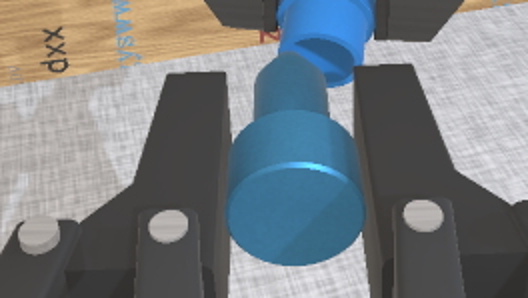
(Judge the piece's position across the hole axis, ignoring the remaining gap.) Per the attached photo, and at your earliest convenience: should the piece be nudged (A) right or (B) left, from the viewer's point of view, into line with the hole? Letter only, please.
A

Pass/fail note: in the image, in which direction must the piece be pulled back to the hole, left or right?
Right

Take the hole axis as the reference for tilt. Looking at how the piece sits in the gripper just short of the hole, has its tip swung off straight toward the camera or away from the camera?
Its tip has swung 17° away from the camera.

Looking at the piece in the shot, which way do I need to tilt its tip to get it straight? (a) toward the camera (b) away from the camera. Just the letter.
a

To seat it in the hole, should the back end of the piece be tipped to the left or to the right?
left

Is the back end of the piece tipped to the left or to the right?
right

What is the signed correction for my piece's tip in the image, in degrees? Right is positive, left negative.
8°
